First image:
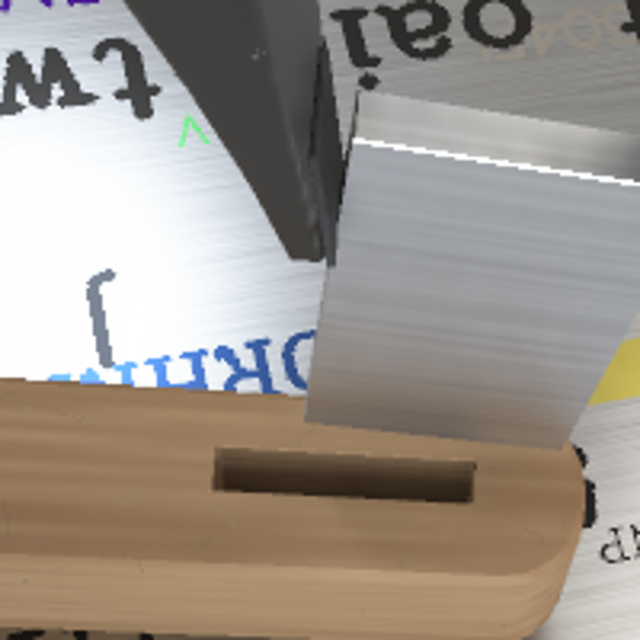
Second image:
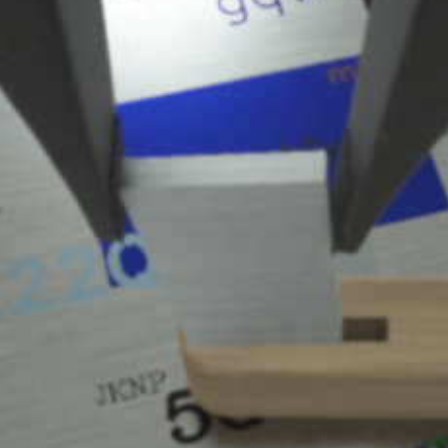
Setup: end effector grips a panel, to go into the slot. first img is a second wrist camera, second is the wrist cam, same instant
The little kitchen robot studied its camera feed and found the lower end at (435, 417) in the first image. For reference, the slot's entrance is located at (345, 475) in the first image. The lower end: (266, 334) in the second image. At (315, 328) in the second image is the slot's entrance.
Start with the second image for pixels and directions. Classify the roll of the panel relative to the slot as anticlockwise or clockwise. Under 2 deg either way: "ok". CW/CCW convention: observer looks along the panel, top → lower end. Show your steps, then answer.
Across its lower end, its midline runs from (192, 336) to (342, 332)
Matched to the slot, that would run from (192, 337) to (342, 331)
So it's rolled about 0°
Answer: ok
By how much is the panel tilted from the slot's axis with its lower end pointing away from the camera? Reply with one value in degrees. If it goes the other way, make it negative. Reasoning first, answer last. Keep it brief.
Lower end at (266, 334)
50 mm back along its center line: (228, 194)
If it were straight, that would be at (265, 193)
The difference has a component of 2.1 px nearer to the camera
At about 5.84 px/mm, that's 2.1 / 5.84 = 0.4 mm
Its top leans asin(0.4 / 50) = 0° that way
Answer: 0
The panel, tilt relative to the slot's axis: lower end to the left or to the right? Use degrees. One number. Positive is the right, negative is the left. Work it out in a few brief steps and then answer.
Lower end at (266, 334)
50 mm back along its center line: (228, 194)
If it were straight, that would be at (265, 193)
The difference has a component of 36.9 px to the left
At about 6.81 px/mm, that's 36.9 / 6.81 = 5.4 mm
Its top leans asin(5.4 / 50) = 6° that way, so its lower end points to the right
Answer: 6
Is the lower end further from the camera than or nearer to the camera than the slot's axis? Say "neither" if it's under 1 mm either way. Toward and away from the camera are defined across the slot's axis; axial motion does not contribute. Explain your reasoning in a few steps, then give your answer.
The second image: lower end at (266, 334), slot at (315, 328)
The first image: lower end at (435, 417), slot at (345, 475)
Let g be the gap along the axis, d the offset away from the second image's camera, and s the offset to the right in the second image
s ≈ -9.8 mm
In the second image it looks -2.2 mm out along the axis: 0.42 g + 0.9 d + 0.05 s = -2.2
In the first image it looks 6.2 mm out along the axis: 0.38 g - 0.91 d + 0.13 s = 6.2
Solving: g = 7.1 mm, d = -5.2 mm
Answer: nearer
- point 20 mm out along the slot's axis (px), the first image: (342, 402)
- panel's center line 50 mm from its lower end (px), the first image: (519, 183)
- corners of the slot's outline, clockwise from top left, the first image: (216, 446), (474, 460), (473, 503), (211, 489)
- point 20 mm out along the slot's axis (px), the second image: (320, 283)
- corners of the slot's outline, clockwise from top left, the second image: (243, 315), (388, 317), (389, 341), (242, 340)
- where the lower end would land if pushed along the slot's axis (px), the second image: (266, 349)
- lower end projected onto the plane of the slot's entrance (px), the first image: (433, 442)
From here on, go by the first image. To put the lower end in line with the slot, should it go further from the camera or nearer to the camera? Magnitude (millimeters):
nearer, 4.5 mm
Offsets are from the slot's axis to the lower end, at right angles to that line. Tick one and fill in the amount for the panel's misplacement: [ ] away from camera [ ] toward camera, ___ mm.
Away from camera, 4.5 mm
